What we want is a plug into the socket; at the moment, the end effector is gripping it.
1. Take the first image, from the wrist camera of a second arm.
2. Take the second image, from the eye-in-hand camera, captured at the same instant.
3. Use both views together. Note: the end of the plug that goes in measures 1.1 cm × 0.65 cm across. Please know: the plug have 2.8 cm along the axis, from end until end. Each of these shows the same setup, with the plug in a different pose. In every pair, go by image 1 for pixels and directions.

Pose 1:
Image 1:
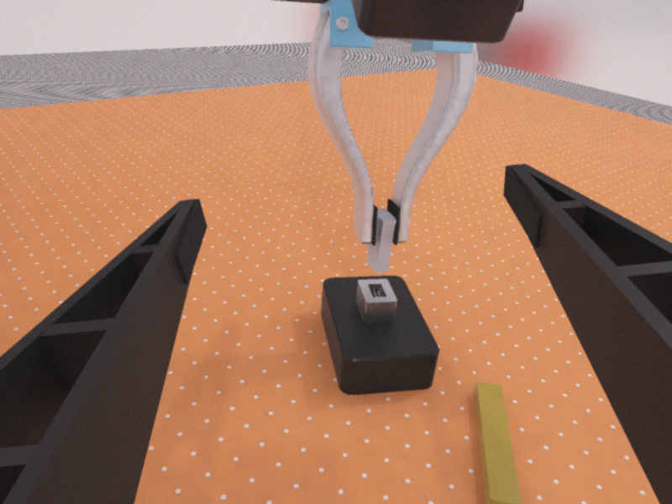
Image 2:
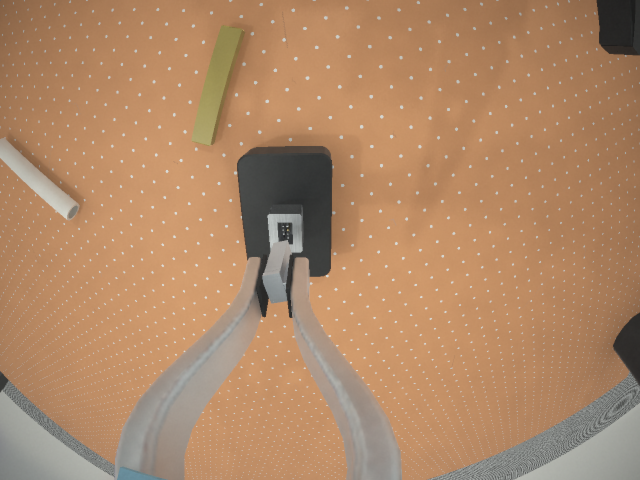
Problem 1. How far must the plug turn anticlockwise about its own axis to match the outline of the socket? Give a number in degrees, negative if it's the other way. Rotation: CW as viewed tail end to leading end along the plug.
-13
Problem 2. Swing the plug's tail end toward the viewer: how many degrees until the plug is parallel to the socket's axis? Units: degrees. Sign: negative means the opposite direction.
-1
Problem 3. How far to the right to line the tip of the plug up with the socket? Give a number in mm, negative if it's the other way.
1.5
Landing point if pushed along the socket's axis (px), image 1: (374, 286)
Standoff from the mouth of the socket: 11.5 mm

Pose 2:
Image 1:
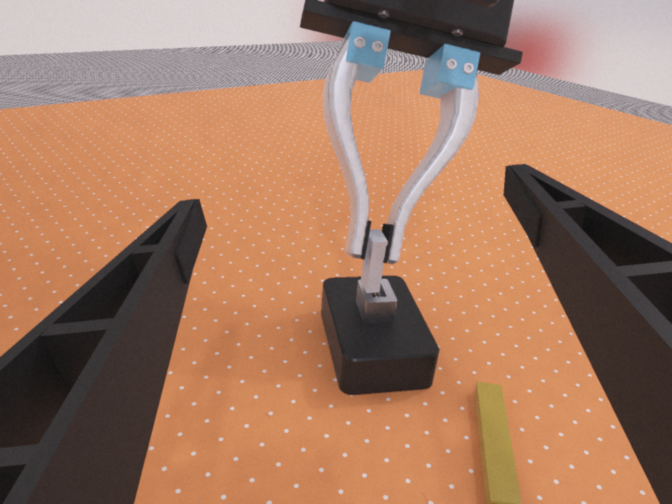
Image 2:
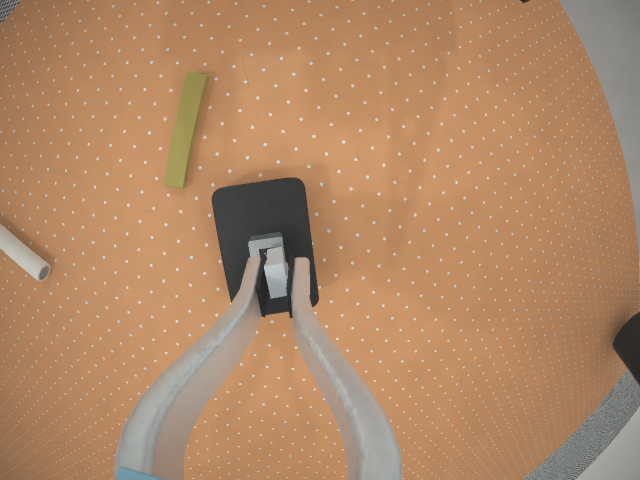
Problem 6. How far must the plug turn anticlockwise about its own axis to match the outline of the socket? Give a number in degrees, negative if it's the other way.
-2
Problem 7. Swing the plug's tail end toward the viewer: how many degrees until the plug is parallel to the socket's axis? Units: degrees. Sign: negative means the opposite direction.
1
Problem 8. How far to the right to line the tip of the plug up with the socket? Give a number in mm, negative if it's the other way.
3.7
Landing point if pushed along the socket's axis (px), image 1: (369, 291)
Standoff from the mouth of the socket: 2.5 mm

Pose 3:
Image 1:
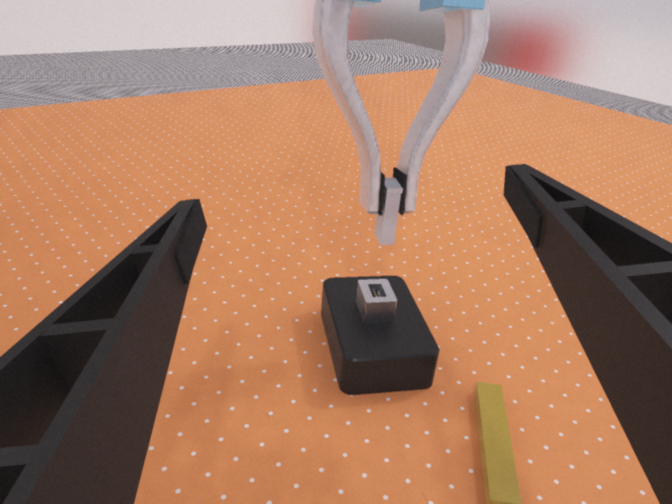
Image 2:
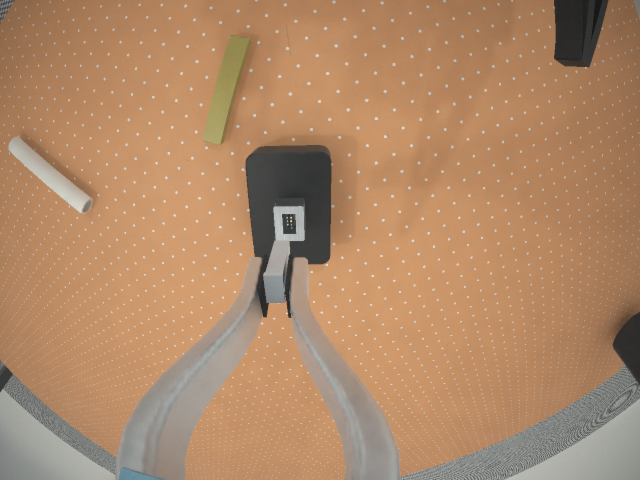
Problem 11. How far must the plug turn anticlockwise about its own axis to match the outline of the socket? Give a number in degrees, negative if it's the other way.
0
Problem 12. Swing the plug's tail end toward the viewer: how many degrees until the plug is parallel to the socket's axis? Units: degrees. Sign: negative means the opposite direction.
0
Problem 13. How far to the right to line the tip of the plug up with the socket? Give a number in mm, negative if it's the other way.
-0.1
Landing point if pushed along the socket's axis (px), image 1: (377, 290)
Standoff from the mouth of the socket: 28.4 mm
